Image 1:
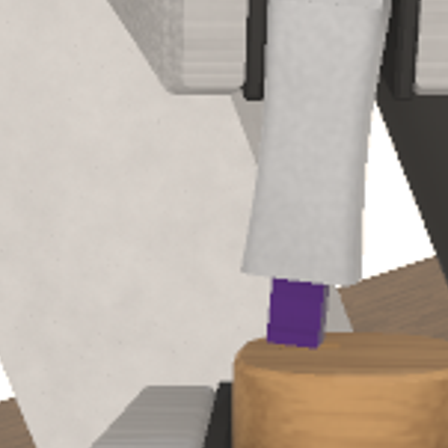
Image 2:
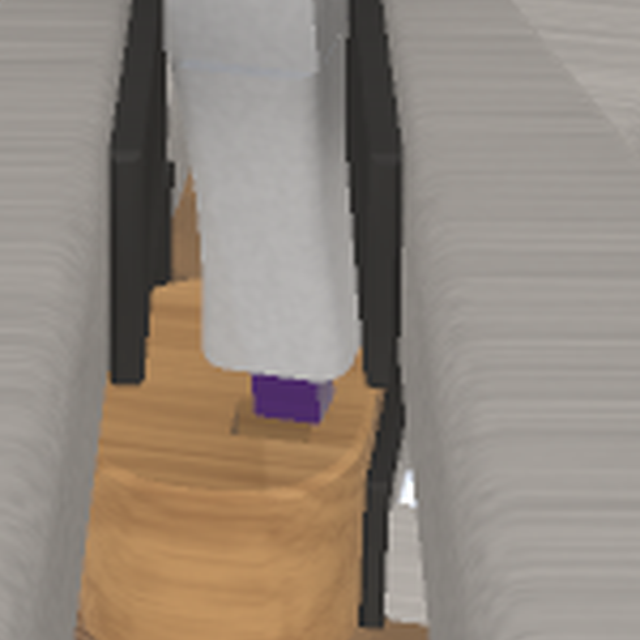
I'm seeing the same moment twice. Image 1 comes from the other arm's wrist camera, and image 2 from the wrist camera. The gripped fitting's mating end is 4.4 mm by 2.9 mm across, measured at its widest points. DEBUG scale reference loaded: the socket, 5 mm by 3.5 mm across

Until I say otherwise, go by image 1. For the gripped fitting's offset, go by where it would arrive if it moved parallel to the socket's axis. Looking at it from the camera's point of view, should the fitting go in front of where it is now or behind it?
behind
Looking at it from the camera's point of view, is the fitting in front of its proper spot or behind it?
front
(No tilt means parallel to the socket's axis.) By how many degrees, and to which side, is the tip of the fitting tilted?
5° to the left
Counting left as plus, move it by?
-1.2 mm
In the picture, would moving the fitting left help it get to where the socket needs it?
No
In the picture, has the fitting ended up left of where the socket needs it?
Yes
